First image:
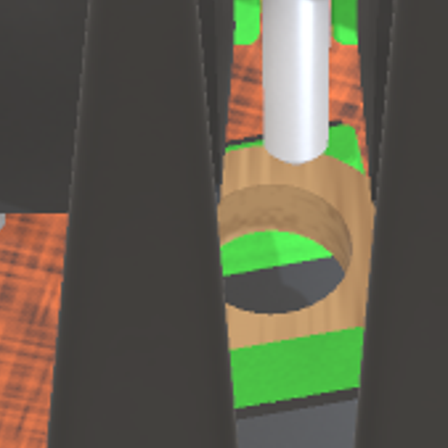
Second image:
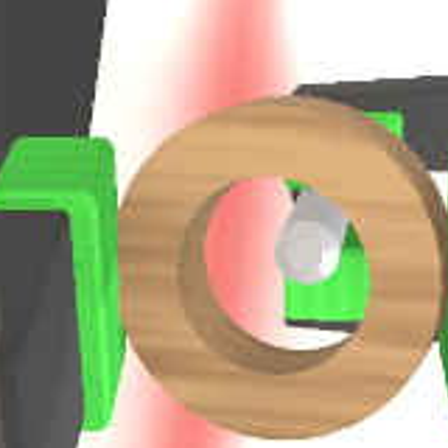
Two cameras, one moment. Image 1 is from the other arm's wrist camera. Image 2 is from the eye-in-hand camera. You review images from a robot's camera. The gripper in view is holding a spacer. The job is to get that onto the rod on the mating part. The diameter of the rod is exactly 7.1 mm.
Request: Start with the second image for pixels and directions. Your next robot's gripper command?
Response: Tilt the spacer's rear end 10° right, pivoting on its leading end. Then push it straight on.
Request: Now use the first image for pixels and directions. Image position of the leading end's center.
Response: (271, 245)
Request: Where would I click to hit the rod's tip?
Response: (295, 153)
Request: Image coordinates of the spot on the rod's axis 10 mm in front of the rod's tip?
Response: (295, 223)
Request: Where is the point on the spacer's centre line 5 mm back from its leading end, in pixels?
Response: (271, 272)
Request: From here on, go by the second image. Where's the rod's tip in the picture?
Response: (305, 256)
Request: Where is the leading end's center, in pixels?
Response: (294, 258)
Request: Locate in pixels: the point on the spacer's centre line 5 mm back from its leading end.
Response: (280, 268)
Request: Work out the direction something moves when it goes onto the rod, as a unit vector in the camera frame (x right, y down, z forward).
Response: [0.12, -0.26, 0.96]
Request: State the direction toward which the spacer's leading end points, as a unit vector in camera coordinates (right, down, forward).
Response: [0.29, -0.24, 0.93]
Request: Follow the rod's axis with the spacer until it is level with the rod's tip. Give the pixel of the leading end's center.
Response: (305, 230)
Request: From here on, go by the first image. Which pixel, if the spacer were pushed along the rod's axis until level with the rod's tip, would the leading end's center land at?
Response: (270, 153)
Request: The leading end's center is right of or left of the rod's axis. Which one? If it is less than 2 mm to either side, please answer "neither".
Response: left
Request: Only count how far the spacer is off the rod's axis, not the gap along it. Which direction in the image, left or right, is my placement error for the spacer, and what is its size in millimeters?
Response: Left, 2.8 mm
